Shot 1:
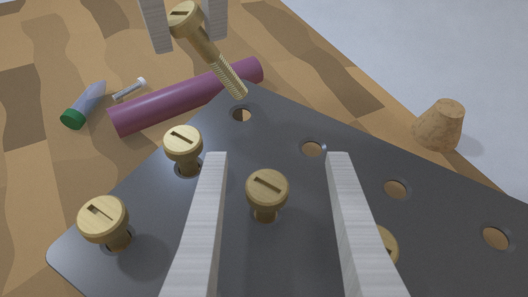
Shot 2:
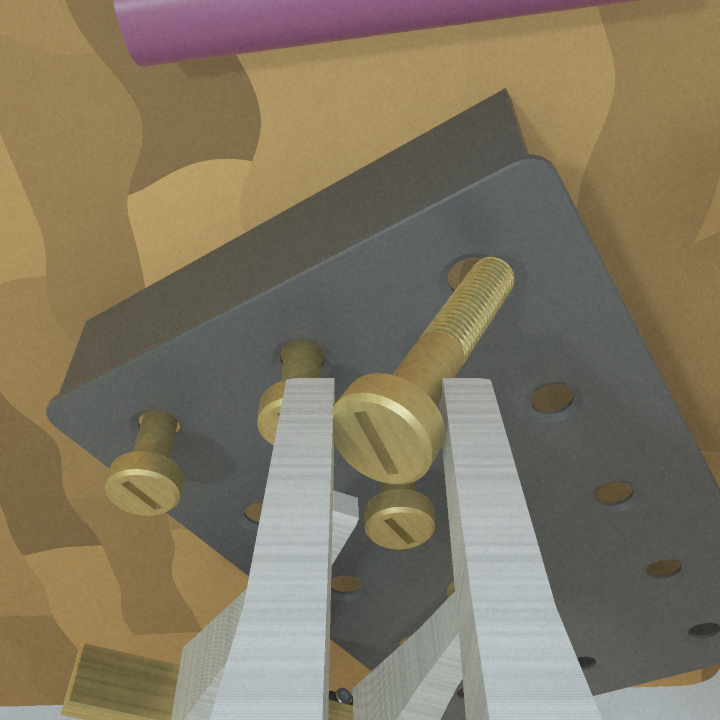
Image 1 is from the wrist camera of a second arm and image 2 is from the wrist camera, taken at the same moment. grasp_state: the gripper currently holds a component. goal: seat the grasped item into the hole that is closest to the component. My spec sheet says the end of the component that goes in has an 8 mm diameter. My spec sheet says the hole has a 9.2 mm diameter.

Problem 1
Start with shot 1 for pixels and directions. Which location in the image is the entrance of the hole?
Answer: x=241, y=113
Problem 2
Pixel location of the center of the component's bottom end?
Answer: x=241, y=93
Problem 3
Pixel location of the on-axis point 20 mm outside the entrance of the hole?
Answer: x=240, y=80
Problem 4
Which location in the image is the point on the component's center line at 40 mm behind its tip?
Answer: x=193, y=31
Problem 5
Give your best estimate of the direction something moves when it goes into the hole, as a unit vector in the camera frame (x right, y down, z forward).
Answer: [-0.02, 0.64, 0.77]
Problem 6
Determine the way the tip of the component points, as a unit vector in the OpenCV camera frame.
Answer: [0.42, 0.51, 0.75]
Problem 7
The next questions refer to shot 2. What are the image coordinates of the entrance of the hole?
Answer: x=472, y=280
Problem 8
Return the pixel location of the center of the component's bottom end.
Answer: x=493, y=275
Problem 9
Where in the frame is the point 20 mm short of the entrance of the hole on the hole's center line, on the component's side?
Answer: x=484, y=352
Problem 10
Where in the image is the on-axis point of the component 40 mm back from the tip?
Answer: x=403, y=404
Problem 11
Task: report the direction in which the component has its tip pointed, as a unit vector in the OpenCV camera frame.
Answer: [0.44, -0.53, 0.73]
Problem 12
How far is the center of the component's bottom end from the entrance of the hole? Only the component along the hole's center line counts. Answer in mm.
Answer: 6.5 mm
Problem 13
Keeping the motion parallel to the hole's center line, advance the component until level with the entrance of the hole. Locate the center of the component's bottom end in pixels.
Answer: x=489, y=254
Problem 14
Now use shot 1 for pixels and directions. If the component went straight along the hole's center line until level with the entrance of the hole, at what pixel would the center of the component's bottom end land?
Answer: x=241, y=103
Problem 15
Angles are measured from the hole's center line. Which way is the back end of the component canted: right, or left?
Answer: It's canted left.
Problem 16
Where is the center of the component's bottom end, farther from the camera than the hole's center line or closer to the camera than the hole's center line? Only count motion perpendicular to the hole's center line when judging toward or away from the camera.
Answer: Farther
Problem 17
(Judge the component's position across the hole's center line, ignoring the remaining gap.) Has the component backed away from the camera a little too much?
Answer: Yes
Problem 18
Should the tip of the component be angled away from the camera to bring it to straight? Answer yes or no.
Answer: no
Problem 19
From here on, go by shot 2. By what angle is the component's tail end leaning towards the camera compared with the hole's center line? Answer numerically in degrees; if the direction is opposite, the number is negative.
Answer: 13
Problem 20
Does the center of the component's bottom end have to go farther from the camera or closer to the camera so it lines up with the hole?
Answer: Farther
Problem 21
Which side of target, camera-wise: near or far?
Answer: Near.
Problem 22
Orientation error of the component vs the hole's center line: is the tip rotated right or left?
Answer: Right
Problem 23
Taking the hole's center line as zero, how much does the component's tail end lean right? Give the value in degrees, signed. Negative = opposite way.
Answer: -24
